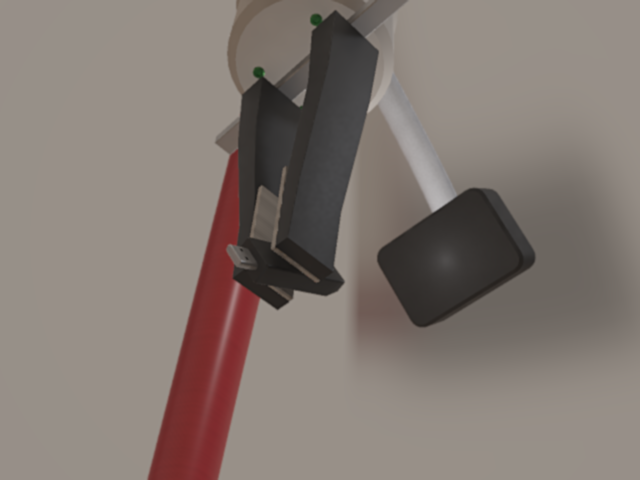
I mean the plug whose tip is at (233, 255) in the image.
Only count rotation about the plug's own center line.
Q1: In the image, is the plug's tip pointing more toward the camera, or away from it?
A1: Toward

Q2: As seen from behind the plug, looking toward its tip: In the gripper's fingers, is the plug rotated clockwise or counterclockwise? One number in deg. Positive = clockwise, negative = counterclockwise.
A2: 17.4
